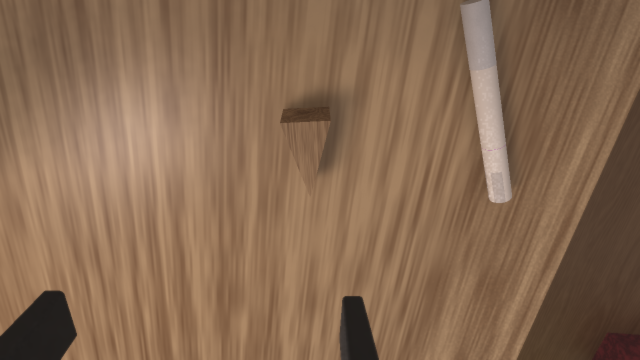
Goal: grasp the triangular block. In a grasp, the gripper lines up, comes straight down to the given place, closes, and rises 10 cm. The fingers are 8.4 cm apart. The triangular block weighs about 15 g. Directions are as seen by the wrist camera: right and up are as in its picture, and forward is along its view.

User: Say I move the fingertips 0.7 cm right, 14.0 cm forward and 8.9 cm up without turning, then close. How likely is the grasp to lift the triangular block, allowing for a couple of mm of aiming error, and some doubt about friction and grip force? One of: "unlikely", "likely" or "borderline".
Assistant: borderline
